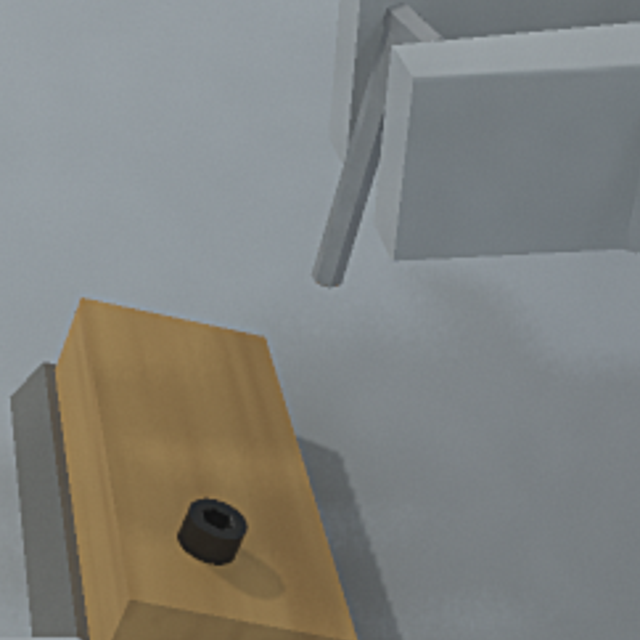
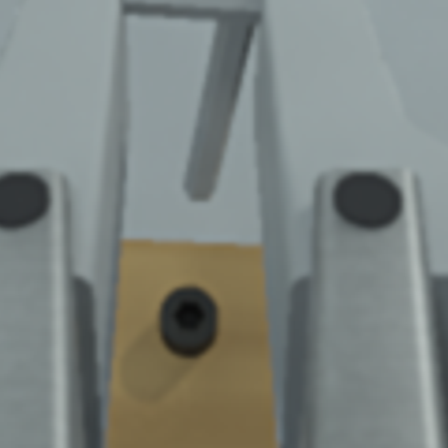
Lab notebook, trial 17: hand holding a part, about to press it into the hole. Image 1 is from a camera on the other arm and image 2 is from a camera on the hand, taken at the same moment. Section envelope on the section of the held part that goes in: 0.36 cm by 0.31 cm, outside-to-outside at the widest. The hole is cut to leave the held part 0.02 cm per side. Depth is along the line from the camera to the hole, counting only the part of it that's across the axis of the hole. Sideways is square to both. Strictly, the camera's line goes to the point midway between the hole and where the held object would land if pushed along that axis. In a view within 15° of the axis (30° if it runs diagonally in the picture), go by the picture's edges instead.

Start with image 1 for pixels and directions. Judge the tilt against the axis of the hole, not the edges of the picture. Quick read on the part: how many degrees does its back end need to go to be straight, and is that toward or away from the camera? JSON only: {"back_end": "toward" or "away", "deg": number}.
{"back_end": "toward", "deg": 4}
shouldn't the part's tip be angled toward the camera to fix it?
no
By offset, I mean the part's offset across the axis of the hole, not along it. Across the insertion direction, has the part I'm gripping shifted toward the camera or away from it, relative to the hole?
It has shifted away from the camera.
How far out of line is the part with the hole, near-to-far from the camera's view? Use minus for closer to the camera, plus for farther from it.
+1.3 mm
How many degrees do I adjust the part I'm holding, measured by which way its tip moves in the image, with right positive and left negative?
-7°
